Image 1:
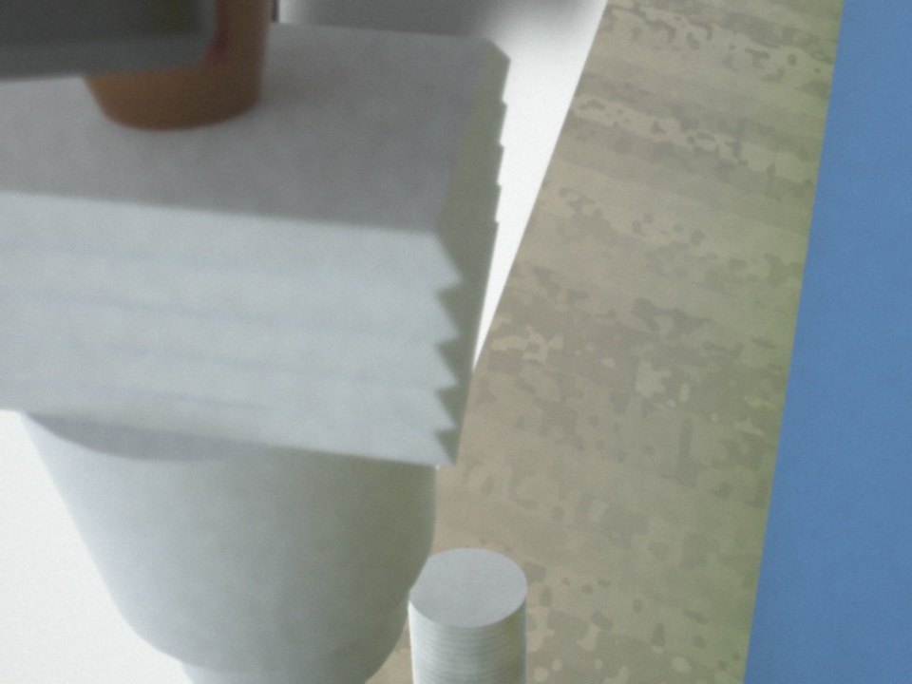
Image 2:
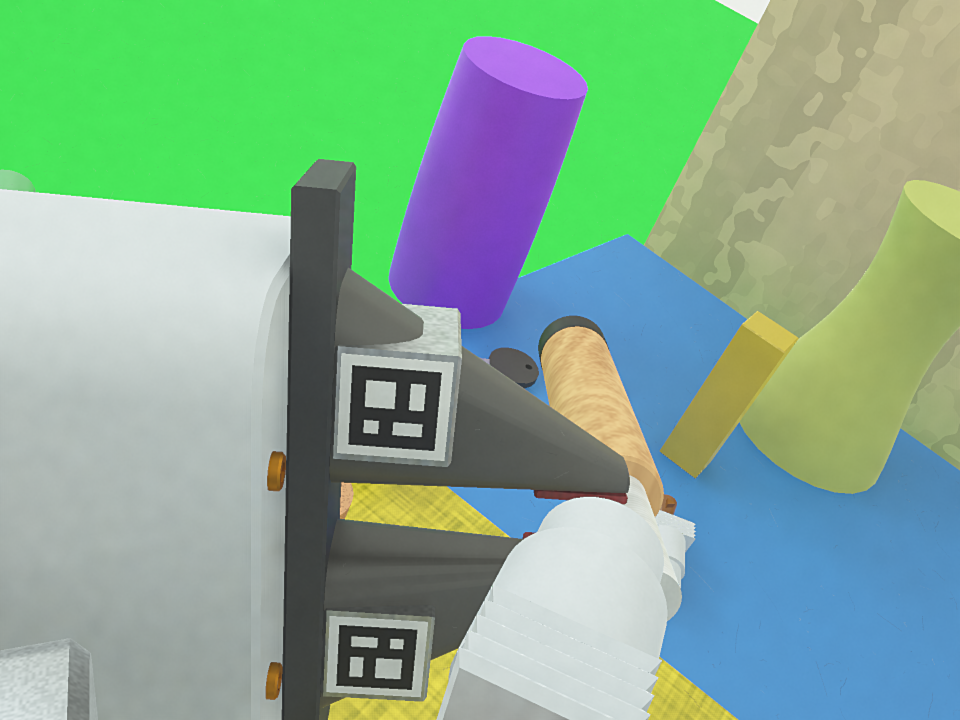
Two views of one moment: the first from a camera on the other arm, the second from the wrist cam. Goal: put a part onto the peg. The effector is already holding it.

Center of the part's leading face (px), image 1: (292, 599)
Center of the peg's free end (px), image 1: (467, 585)
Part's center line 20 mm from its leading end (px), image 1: (248, 397)
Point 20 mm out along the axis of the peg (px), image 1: (459, 364)
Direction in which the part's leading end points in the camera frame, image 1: [-0.02, 0.74, 0.67]
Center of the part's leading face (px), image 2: (599, 551)
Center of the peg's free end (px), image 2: (646, 599)
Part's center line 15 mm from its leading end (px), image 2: (570, 629)
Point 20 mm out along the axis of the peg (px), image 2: (678, 709)
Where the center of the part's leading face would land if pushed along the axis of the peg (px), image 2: (592, 520)
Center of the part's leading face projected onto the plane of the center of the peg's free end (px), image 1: (303, 676)

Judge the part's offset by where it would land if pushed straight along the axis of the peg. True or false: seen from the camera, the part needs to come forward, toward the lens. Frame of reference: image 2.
False

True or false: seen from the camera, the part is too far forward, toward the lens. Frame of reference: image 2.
True

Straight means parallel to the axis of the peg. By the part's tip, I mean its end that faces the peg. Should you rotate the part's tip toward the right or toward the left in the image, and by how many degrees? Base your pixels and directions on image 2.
Toward the left, 20°

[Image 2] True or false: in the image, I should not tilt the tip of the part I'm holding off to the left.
False

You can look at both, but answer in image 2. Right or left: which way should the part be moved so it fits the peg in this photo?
right

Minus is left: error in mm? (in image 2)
-4.2 mm

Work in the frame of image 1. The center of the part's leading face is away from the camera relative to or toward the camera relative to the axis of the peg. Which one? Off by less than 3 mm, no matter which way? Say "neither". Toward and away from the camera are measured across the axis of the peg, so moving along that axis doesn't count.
Toward

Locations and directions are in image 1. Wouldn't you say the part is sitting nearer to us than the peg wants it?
Yes
